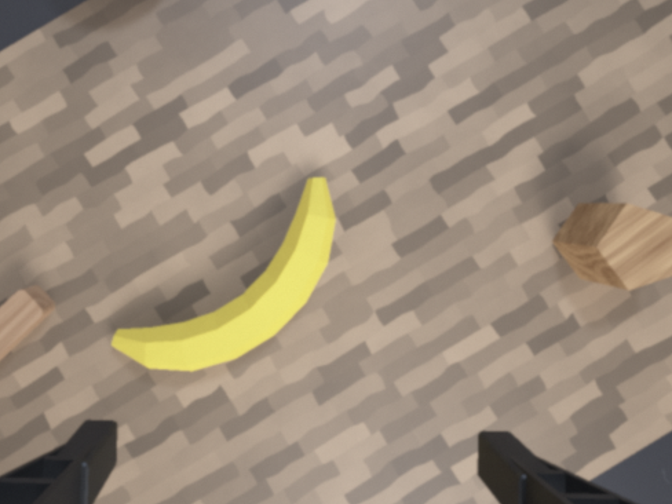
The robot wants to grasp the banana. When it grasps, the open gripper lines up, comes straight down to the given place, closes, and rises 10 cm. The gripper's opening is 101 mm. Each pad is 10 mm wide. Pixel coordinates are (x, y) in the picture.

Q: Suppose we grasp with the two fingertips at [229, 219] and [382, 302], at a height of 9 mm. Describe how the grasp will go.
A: It's held firmly, and lifts cleanly.
